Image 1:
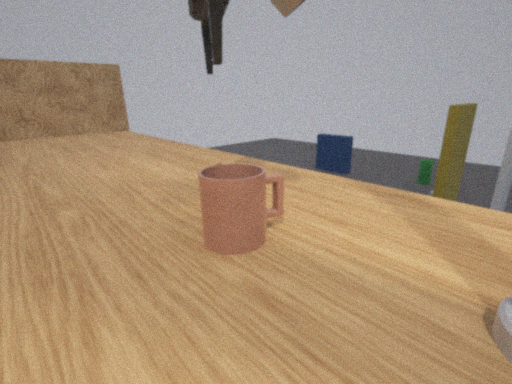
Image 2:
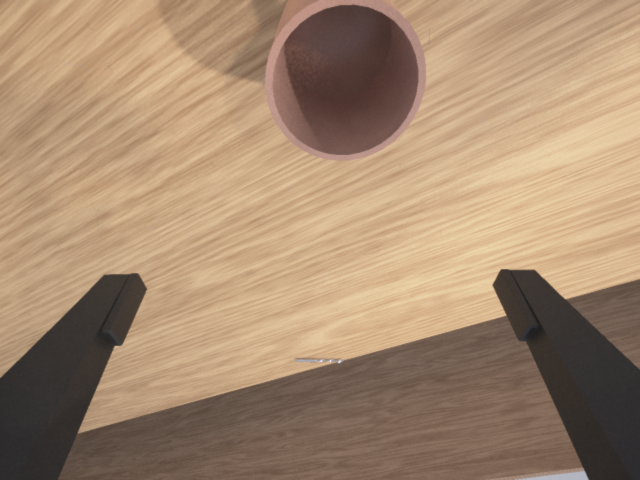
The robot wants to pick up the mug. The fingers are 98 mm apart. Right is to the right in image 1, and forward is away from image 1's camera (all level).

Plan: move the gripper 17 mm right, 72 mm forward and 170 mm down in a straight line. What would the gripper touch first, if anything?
The mug
